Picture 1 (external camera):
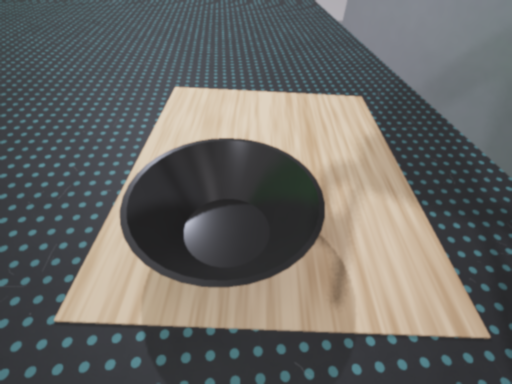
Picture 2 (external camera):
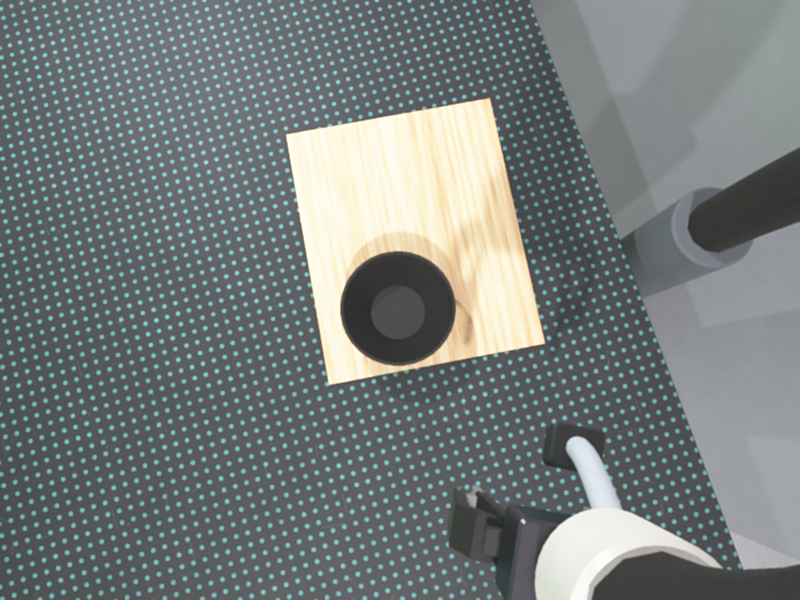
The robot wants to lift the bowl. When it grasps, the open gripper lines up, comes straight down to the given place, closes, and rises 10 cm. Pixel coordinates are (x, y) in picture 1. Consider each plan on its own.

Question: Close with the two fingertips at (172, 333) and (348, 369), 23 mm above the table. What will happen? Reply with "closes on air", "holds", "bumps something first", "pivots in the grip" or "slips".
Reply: closes on air

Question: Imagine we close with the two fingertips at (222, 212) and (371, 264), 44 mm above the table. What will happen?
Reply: The fingers miss it, and close on air.
